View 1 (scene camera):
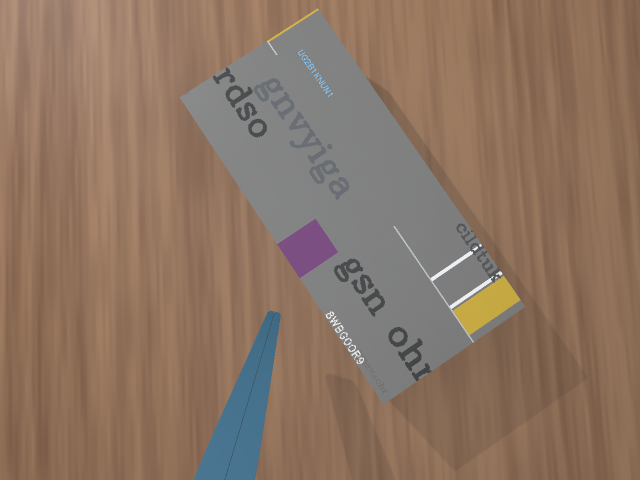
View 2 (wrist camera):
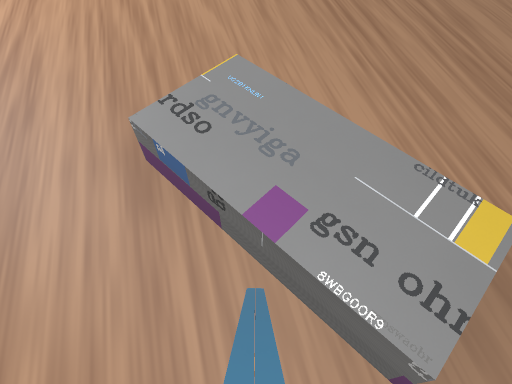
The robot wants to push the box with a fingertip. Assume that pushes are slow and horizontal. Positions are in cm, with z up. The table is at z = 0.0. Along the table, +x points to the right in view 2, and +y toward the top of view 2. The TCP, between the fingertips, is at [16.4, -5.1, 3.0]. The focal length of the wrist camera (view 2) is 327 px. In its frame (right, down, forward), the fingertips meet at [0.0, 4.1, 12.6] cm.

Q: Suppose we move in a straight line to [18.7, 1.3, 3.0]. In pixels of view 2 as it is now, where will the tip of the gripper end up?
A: [301, 167]

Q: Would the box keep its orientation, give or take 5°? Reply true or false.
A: true
